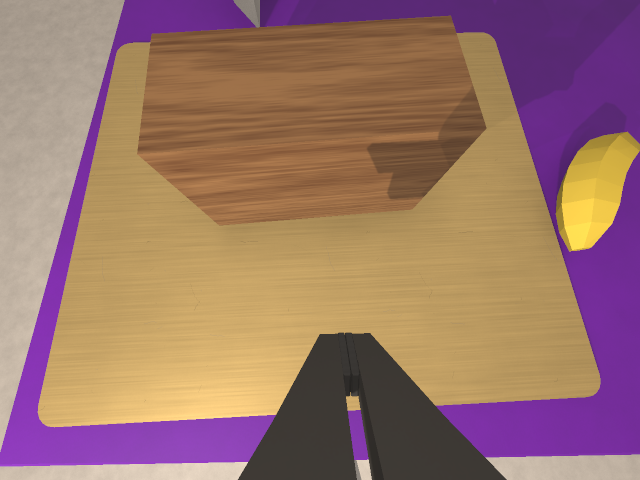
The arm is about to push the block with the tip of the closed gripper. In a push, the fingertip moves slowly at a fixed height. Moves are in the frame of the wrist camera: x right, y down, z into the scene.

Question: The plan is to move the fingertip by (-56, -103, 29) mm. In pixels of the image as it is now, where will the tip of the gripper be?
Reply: (223, 104)

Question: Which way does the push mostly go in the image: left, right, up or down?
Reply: up

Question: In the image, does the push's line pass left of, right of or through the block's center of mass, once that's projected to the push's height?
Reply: Left of it

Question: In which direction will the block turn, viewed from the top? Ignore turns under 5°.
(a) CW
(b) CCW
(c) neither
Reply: a

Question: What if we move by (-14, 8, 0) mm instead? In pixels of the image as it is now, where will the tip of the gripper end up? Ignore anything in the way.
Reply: (307, 363)

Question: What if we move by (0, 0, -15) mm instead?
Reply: (348, 360)
